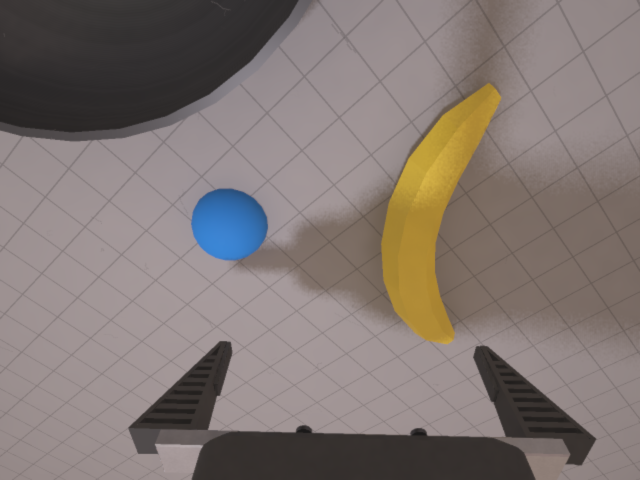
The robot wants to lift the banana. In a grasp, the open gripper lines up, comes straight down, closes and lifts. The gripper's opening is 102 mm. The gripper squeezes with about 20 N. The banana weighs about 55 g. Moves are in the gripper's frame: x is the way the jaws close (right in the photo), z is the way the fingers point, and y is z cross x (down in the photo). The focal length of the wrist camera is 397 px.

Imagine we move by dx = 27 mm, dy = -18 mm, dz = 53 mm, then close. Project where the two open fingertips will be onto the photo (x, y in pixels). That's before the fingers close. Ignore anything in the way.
[301, 247] and [501, 249]

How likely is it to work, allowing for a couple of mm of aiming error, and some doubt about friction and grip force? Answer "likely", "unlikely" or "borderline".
borderline

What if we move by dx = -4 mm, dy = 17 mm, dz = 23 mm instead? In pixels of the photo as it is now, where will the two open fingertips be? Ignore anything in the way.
[237, 336] and [444, 340]

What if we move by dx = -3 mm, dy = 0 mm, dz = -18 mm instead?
[214, 380] and [480, 385]

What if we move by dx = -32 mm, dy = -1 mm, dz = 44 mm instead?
[189, 283] and [386, 286]

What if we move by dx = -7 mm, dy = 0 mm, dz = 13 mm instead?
[223, 324] and [449, 328]
